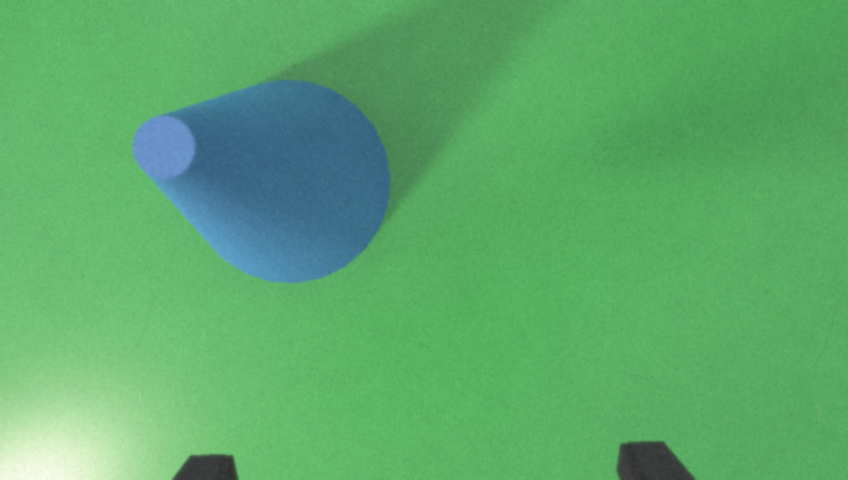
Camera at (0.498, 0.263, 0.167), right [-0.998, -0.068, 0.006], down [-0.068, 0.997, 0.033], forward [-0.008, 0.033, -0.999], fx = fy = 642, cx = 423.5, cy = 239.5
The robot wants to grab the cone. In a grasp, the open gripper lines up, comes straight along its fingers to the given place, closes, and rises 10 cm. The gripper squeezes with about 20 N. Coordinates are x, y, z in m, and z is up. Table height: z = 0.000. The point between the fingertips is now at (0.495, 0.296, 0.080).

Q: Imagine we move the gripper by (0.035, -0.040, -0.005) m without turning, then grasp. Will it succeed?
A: Yes
